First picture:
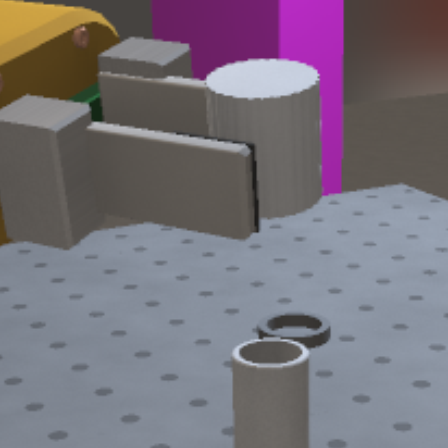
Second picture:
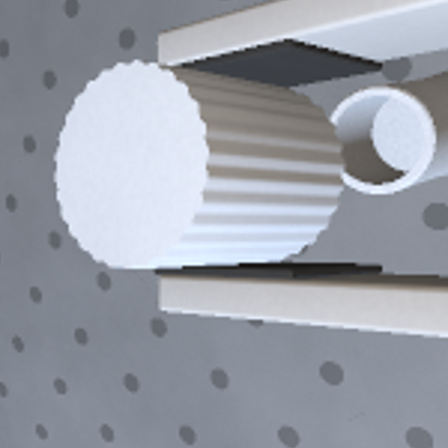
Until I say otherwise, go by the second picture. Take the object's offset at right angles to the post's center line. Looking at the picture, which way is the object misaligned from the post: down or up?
Down
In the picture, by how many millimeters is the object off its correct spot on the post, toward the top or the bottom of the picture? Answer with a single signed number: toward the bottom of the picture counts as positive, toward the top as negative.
+1 mm
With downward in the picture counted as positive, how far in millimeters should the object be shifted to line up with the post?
-1 mm
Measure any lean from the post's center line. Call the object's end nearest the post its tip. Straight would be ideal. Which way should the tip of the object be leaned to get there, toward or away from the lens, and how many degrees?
Away from the lens, 2°
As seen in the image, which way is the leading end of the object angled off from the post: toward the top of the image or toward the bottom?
bottom
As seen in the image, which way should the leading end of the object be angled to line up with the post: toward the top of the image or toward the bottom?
top
